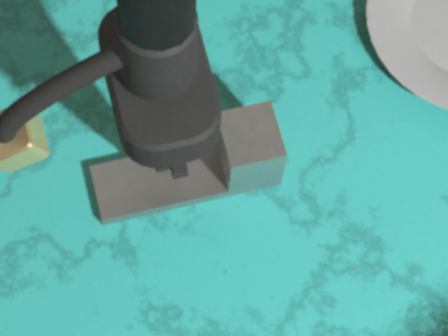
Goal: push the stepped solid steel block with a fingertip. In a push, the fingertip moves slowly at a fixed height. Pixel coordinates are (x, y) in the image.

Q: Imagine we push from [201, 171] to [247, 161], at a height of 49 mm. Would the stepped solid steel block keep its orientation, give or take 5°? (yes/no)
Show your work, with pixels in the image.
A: In the image, it goes mostly right.
The center of mass is at [221, 159]. Projected to the push's height, it's at [222, 143].
The push's line passes below the center of mass.
Pushing right, below the center of mass, turns it counterclockwise.
Answer: no
